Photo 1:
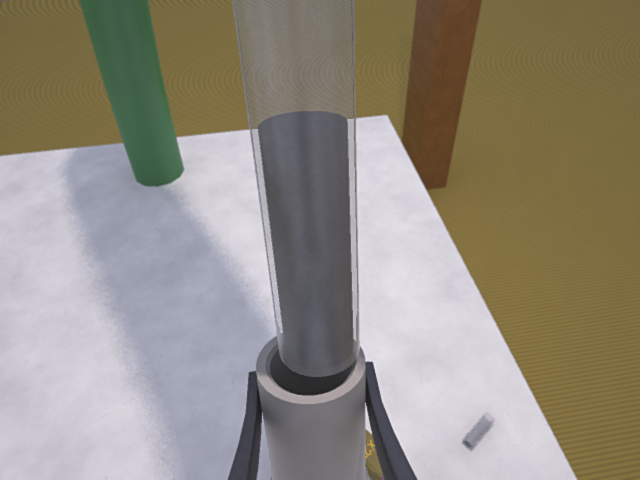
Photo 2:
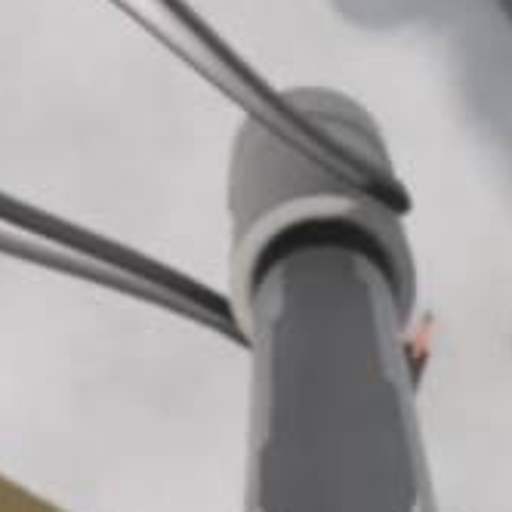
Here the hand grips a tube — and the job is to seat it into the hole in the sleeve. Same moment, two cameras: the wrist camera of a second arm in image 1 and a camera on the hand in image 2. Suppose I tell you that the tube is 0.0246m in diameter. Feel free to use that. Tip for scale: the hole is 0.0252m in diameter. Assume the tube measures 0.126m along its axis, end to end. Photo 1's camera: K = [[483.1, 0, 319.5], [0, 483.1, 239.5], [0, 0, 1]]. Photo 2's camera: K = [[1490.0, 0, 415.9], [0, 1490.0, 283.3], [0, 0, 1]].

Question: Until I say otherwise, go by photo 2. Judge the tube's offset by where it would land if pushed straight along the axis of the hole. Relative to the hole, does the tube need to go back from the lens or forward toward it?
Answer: Forward toward the lens, 3.5 mm.
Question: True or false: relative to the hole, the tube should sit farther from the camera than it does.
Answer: False
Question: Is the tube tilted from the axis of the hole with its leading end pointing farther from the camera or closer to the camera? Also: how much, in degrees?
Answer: Farther, 1°
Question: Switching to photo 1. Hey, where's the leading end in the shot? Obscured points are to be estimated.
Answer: (319, 348)
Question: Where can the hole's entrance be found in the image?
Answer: (310, 361)
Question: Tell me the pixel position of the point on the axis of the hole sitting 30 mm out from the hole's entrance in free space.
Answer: (304, 279)
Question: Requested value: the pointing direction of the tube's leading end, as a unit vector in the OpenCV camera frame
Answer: [0.06, 0.86, 0.51]
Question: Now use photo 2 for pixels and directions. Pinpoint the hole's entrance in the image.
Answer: (323, 286)
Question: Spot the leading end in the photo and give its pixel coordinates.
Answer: (324, 310)
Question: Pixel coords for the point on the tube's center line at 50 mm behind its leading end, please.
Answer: (333, 426)
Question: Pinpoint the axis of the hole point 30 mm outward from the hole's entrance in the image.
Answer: (330, 350)
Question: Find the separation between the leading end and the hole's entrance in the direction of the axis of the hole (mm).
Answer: 2.8 mm
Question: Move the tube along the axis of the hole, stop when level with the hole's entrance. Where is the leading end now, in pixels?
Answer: (323, 305)
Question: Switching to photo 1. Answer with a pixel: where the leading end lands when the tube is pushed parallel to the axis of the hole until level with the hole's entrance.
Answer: (320, 355)
